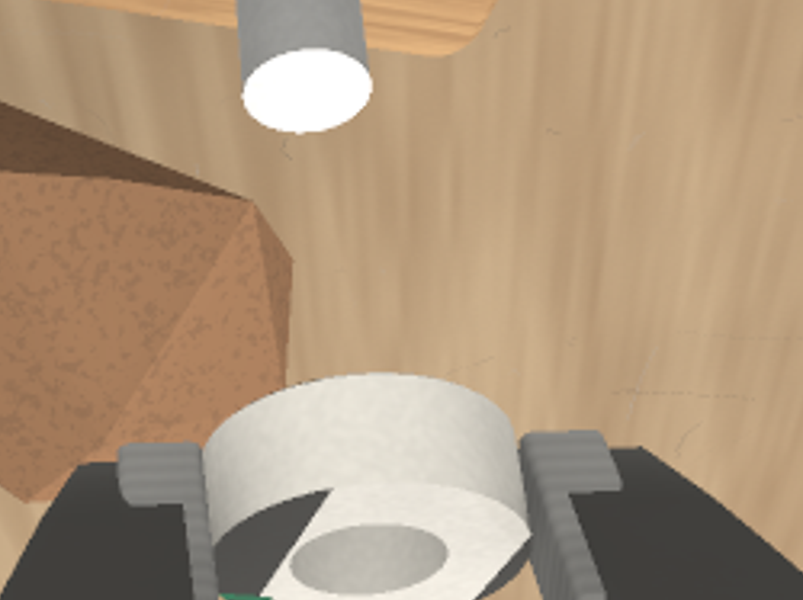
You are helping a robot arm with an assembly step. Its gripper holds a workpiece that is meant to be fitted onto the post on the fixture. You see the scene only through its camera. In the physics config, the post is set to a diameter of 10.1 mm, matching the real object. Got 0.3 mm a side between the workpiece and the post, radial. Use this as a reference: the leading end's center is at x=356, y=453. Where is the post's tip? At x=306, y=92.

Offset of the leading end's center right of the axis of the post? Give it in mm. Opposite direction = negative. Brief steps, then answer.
Leading end at x=356, y=453, post at x=306, y=92
Gap along the axis ≈ 33.0 mm
Pushed straight on, it lands at x=318, y=91
Its miss has a component of 11.3 px right
Scale that way ≈ 12.71 px/mm
Offset = 11.3 / 12.71 = 0.9 mm
=> 0.9

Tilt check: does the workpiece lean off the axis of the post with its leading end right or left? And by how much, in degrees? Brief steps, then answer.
Leading end at x=356, y=453
10 mm back along its center line: x=371, y=582
If it were straight, that would be at x=370, y=582
The difference has a component of 0.9 px right
At about 14.95 px/mm, that's 0.9 / 14.95 = 0.1 mm
Its tail end leans asin(0.1 / 10) = 1° that way, so its leading end points left
=> 1° left
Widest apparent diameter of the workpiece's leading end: 314 px
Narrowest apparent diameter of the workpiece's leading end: 153 px
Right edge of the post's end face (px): x=370, y=84
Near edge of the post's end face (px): x=302, y=50
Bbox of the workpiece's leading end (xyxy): [201, 370, 514, 526]
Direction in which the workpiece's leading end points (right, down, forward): [-0.03, -0.84, 0.55]
